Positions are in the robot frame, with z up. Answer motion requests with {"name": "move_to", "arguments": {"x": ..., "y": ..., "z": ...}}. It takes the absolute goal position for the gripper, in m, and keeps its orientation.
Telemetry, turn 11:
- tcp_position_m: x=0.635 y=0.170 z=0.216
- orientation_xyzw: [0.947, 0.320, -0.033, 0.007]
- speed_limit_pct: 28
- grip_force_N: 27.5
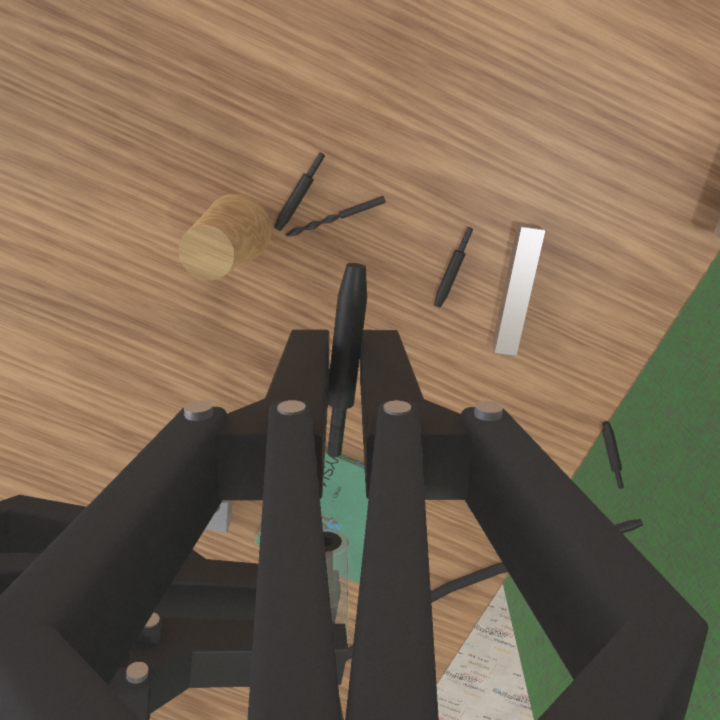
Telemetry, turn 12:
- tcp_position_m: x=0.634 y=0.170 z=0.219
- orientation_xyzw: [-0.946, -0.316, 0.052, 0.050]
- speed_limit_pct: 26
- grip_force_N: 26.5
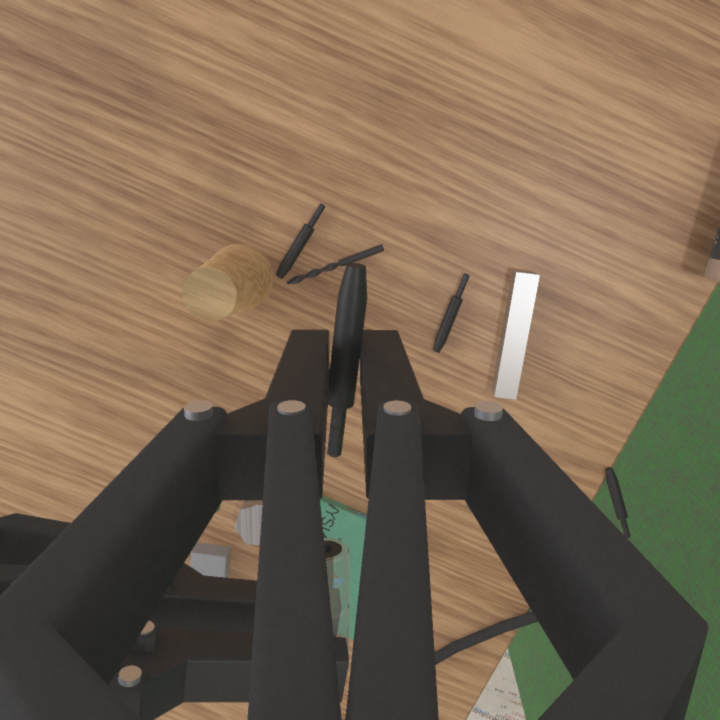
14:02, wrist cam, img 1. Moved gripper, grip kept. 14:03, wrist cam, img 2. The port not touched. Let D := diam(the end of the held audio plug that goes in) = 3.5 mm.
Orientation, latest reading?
[-0.946, -0.316, 0.052, 0.050]
